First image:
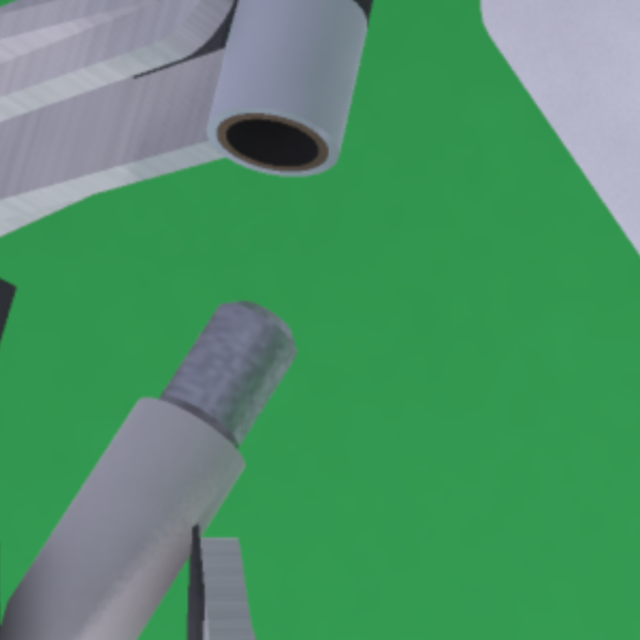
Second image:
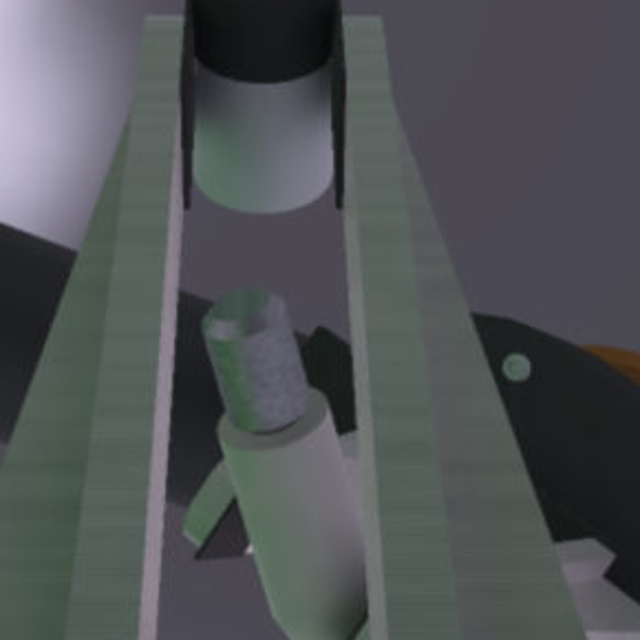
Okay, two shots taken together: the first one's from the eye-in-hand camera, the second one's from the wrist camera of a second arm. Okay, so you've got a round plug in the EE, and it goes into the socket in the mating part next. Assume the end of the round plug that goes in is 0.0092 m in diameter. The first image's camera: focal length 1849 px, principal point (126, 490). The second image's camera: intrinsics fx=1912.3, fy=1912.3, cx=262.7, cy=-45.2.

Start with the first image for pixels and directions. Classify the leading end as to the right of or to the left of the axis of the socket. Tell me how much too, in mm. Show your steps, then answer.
Leading end at (263, 320), socket at (272, 143)
Gap along the axis ≈ 19.3 mm
Pushed straight in, it lands at (303, 149)
Its miss has a component of 31.5 px to the right
Scale that way ≈ 9.83 px/mm
Offset = 31.5 / 9.83 = 3.2 mm
Answer: right, 3.2 mm
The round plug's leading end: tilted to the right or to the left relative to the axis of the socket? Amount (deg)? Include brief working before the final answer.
Leading end at (263, 320)
30 mm back along its center line: (103, 571)
If it were straight, that would be at (197, 609)
The difference has a component of 100.3 px to the left
At about 10.57 px/mm, that's 100.3 / 10.57 = 9.5 mm
Its back end leans asin(9.5 / 30) = 18° that way, so its leading end points to the right
Answer: right, 18°
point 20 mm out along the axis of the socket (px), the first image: (230, 321)
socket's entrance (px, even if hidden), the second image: (263, 169)
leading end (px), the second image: (240, 304)
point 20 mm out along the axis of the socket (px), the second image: (263, 323)
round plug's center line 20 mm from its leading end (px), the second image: (286, 464)
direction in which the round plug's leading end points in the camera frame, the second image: [-0.24, -0.92, -0.31]
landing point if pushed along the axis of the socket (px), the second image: (239, 156)
